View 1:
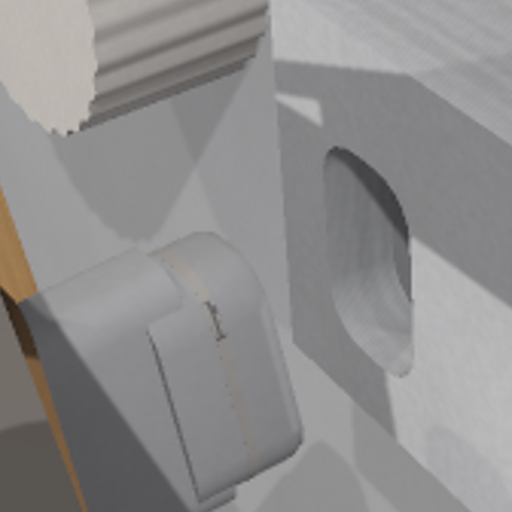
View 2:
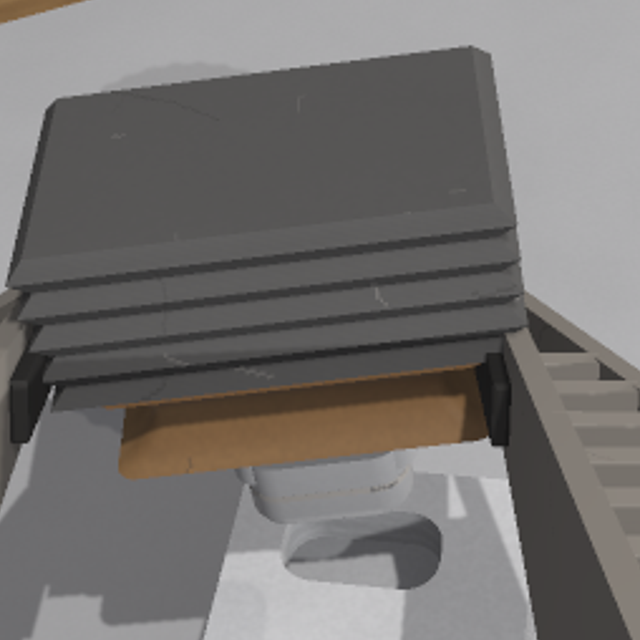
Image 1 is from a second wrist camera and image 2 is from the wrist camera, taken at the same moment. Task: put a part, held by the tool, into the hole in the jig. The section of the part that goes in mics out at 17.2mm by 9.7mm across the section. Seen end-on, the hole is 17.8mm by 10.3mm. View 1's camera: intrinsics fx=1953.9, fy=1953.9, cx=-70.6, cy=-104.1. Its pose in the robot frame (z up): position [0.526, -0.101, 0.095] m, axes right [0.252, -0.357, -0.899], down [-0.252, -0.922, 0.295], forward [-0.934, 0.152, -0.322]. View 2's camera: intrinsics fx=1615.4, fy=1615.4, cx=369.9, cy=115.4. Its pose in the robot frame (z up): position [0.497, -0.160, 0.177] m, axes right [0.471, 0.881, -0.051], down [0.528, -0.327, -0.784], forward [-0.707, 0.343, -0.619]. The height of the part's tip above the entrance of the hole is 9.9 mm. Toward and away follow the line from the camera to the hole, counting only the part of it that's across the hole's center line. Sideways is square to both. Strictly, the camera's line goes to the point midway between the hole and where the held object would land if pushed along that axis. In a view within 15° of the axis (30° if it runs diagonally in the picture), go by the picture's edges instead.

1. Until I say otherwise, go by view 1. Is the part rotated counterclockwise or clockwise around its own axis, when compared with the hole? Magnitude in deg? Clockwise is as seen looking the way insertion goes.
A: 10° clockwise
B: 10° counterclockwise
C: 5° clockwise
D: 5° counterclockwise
B

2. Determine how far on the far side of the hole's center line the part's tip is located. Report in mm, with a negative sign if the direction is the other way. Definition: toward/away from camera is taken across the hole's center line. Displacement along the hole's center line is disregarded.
2

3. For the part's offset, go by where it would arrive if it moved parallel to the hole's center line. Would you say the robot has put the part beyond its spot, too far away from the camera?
Yes

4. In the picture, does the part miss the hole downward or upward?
It misses downward in the picture.

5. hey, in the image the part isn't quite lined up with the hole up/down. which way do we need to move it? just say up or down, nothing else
up

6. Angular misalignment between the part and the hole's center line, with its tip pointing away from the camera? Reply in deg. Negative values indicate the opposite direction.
-4

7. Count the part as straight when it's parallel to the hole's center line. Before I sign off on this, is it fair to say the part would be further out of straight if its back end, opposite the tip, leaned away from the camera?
Yes
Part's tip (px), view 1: [253, 338]
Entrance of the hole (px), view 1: [368, 262]
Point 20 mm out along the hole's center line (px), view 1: [128, 365]
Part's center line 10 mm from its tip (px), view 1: [131, 399]
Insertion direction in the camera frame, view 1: [0.90, -0.30, 0.32]
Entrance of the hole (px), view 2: [361, 546]
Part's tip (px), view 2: [334, 485]
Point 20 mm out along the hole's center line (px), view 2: [351, 426]
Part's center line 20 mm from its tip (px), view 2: [304, 353]
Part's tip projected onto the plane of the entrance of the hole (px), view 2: [339, 542]
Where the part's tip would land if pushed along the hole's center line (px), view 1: [367, 288]

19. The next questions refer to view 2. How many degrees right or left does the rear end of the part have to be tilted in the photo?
5° right.

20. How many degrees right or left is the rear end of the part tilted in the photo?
5° left.
